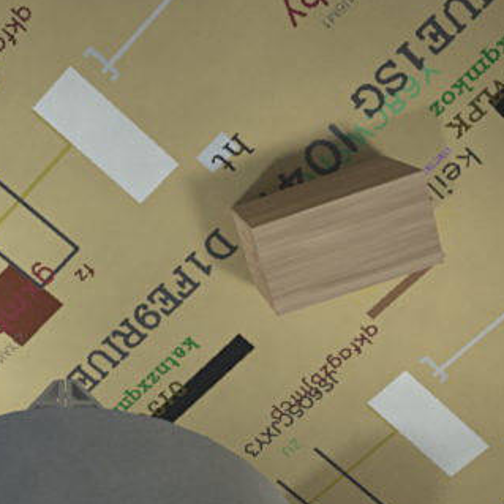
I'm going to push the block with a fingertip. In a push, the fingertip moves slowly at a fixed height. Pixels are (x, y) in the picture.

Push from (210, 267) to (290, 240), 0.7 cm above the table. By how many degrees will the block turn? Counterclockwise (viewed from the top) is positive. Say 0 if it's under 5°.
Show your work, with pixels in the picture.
In the picture, it goes mostly right.
The center of mass is at (332, 233). Projected to the push's height, it's at (324, 227).
The push's line passes through the center of mass.
Pushing right, through the center of mass, slides it with almost no turn.
Answer: 0
